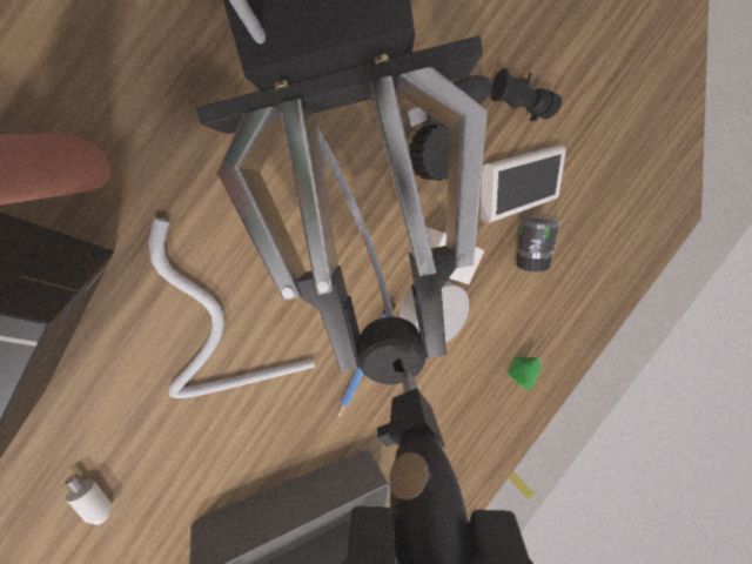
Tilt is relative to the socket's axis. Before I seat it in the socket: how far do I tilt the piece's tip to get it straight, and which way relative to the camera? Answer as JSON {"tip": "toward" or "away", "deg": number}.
{"tip": "toward", "deg": 5}
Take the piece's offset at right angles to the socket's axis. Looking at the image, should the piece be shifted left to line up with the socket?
Yes
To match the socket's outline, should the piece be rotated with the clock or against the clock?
with
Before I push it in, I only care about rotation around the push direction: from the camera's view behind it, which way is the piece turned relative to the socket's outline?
Counterclockwise
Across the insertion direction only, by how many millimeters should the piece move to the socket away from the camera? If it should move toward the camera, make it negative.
+6.5 mm
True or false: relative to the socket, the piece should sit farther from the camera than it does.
True
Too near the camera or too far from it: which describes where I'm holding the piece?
Too near the camera.
